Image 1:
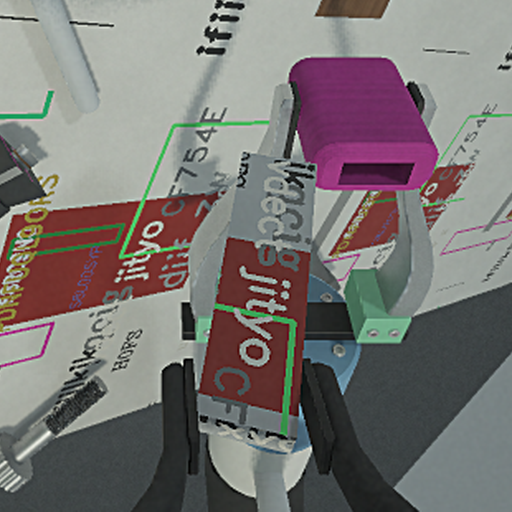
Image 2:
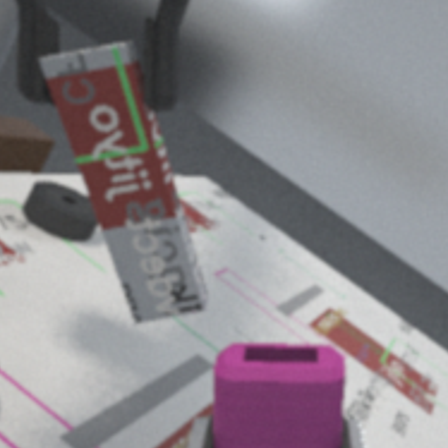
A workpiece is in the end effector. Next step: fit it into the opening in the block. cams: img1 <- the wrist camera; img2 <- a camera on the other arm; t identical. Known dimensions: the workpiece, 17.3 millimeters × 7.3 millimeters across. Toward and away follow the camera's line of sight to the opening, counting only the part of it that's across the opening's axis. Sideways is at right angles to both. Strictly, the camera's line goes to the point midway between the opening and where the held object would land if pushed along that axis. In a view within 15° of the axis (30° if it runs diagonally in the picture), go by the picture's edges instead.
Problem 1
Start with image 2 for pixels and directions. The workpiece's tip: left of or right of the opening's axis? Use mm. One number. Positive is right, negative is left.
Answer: -26.2

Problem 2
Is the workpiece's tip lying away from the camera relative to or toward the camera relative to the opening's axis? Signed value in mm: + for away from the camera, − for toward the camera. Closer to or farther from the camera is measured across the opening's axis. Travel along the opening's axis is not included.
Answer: +11.6

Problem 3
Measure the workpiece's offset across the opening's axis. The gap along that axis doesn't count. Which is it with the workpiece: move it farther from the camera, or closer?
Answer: Move it closer to the camera, 11.6 mm.

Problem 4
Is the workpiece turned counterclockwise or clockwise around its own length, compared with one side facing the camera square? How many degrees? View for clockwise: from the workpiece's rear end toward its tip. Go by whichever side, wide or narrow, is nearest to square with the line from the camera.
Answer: 18 degrees clockwise

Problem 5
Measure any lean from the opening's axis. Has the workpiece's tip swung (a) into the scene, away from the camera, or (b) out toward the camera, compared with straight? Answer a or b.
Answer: a

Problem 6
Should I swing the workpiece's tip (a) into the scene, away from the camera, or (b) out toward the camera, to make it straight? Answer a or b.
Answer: b
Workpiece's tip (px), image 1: (277, 167)
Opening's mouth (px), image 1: (375, 173)
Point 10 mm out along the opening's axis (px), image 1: (386, 202)
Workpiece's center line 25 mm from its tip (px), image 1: (266, 255)
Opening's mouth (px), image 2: (281, 354)
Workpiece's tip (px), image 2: (172, 310)
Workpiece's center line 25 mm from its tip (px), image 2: (142, 217)
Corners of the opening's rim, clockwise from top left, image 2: (245, 346), (317, 347), (319, 363), (242, 361)
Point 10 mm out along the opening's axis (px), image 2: (282, 317)
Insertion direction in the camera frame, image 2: [-0.07, 0.94, 0.34]
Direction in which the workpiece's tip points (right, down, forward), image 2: [0.16, 0.89, 0.43]
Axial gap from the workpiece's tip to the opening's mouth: 6.8 mm
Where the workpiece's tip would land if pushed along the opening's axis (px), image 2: (173, 335)
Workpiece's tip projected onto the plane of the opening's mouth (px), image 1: (273, 148)

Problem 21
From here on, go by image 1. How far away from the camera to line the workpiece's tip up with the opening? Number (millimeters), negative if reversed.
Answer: +18.2

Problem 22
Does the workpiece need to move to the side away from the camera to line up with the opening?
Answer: Yes
